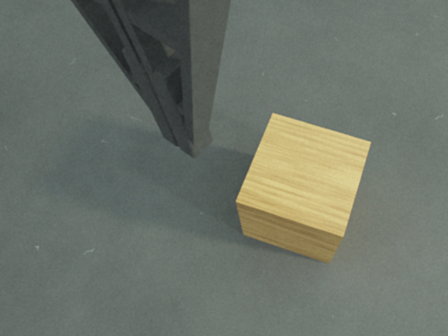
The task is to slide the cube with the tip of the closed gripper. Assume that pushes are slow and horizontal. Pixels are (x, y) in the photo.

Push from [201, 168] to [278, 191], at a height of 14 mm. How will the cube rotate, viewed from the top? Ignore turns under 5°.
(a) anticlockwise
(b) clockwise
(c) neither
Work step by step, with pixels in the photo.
In the photo, it goes mostly right.
The center of mass is at [302, 191]. Projected to the push's height, it's at [301, 198].
The push's line passes through the center of mass.
Pushing right, through the center of mass, slides it with almost no turn.
Answer: c
